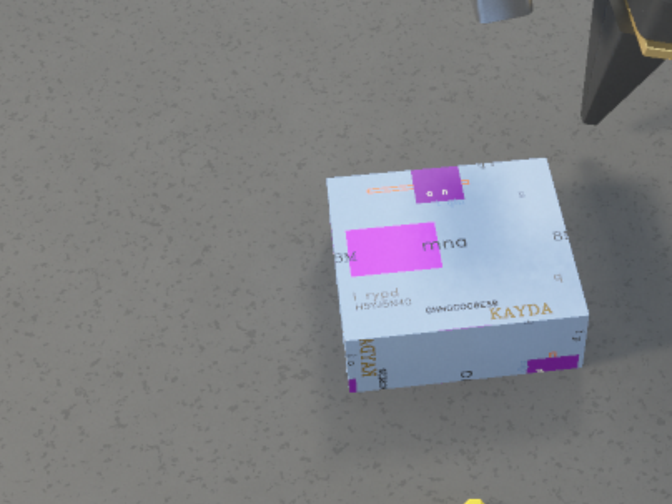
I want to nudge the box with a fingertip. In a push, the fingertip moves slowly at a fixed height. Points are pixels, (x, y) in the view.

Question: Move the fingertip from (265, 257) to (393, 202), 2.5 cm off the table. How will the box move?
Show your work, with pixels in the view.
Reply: In the view, it goes mostly right.
The center of mass is at (451, 270).
The push's line passes above the center of mass.
Pushing right, above the center of mass, turns it clockwise.
Answer: It slides, and turns clockwise by about 30° (seen from above).
